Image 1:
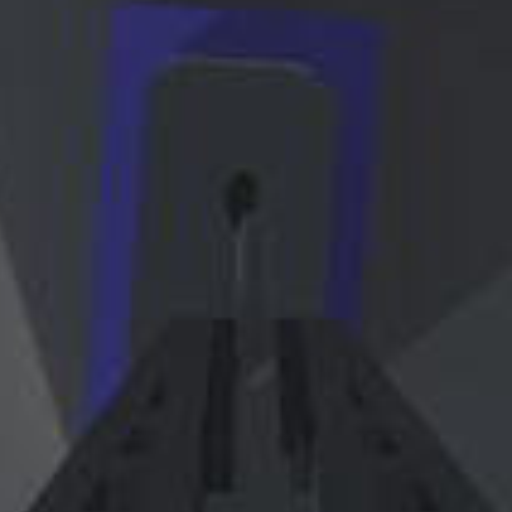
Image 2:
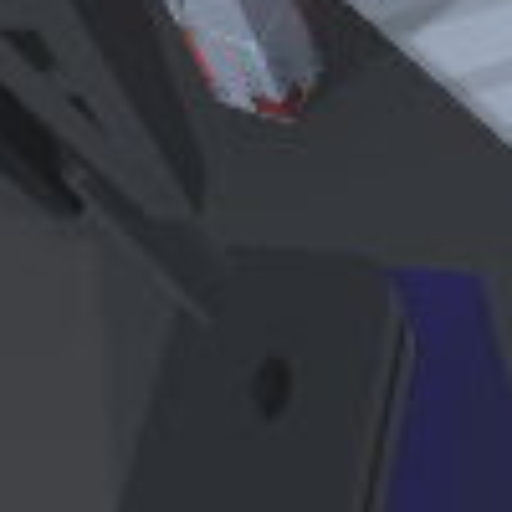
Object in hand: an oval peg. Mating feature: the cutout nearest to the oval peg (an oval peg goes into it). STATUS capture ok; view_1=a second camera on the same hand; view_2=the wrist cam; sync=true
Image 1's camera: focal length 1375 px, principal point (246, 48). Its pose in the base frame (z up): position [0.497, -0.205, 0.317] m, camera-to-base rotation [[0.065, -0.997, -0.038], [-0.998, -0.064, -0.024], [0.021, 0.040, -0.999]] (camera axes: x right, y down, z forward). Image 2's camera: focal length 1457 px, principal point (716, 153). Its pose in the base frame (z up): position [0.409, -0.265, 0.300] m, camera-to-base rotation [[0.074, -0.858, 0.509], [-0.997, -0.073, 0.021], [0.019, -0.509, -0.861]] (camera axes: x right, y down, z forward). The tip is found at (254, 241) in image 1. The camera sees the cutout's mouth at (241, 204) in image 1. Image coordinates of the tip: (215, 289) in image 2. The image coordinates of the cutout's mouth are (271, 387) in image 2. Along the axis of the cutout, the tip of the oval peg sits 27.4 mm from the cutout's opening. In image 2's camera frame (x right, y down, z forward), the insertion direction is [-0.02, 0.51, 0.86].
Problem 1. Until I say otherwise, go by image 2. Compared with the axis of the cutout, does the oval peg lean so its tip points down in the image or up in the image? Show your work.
Tip at (215, 289)
10 mm back along its center line: (183, 254)
If it were straight, that would be at (187, 245)
The difference has a component of 8.1 px down in the image
At about 9.38 px/mm, that's 8.1 / 9.38 = 0.9 mm
Its tail end leans asin(0.9 / 10) = 5° that way, so its tip points up in the image
Answer: up

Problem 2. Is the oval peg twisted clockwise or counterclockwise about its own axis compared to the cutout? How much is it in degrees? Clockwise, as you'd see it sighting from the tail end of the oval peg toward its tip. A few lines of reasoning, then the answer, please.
Across its tip, its midline runs from (209, 324) to (221, 256)
Matched to the cutout, that would run from (207, 323) to (223, 256)
So it's rolled about 4° counterclockwise
Answer: counterclockwise, 4°
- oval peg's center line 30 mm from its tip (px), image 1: (255, 328)
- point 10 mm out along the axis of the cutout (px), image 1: (243, 216)
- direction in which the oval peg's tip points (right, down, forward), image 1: [0.00, -0.13, 0.99]
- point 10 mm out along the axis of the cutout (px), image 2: (250, 354)
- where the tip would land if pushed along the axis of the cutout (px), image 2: (278, 388)
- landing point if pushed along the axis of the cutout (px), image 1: (248, 204)
